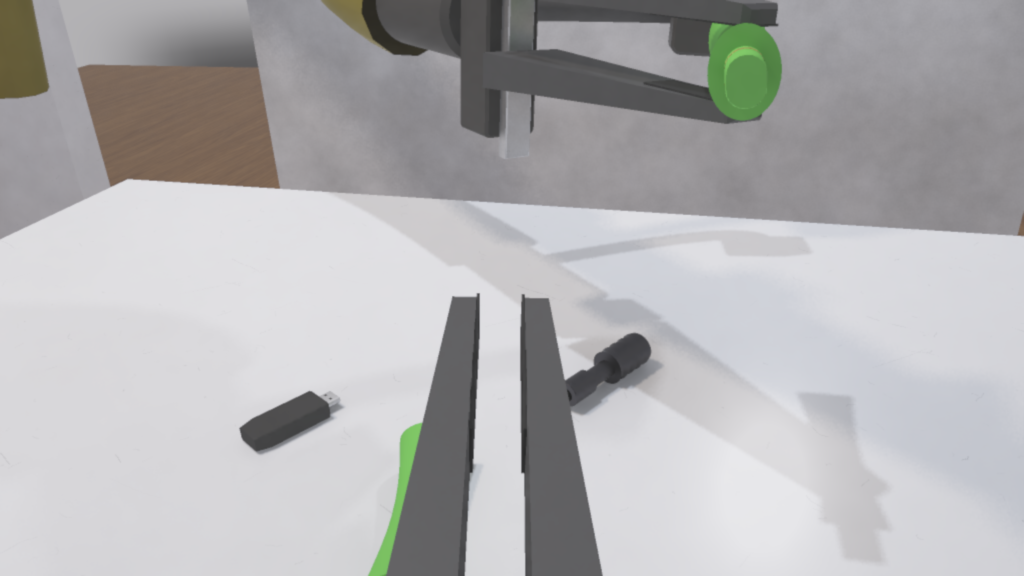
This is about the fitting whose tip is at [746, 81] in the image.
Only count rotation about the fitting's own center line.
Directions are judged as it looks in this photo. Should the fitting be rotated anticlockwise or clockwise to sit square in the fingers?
clockwise

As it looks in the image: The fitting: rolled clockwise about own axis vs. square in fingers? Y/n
no

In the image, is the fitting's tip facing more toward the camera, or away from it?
toward

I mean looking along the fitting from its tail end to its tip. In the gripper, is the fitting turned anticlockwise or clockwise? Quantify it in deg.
8° clockwise
